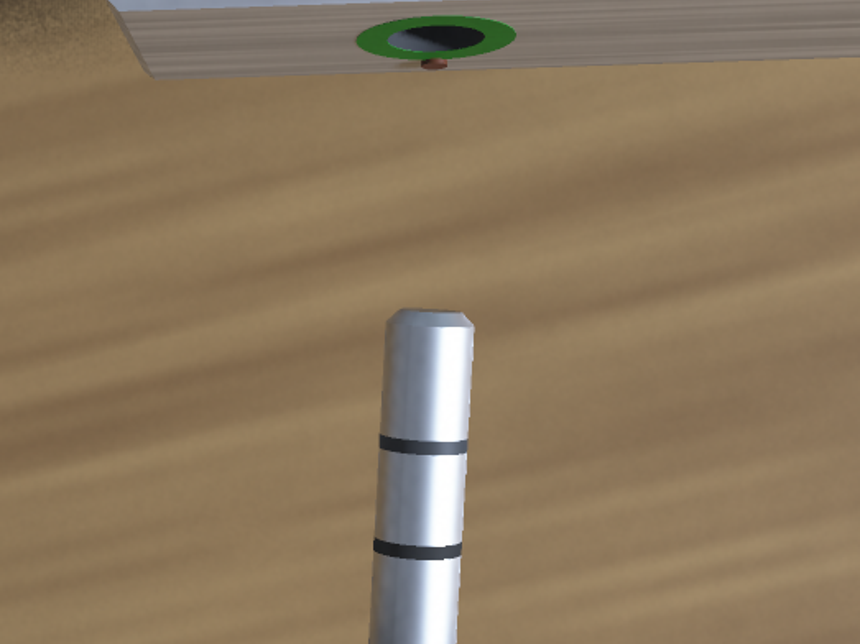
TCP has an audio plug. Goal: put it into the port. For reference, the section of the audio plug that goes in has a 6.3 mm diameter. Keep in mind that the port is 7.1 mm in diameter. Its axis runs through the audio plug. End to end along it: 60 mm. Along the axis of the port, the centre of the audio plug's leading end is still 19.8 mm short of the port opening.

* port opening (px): x=436, y=38
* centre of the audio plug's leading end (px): x=430, y=310
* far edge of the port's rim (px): x=436, y=51
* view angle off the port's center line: 75°
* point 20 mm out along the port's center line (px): x=444, y=313
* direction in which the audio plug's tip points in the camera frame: [0.05, -0.99, -0.10]
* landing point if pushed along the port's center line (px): x=422, y=39

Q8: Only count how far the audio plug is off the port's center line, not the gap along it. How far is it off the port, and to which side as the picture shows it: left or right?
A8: 0.9 mm to the left

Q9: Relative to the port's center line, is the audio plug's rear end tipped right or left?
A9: left

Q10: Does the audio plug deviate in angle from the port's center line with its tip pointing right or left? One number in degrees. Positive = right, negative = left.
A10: 5

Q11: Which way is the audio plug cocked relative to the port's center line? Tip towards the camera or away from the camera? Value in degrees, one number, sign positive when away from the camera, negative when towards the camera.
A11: -10
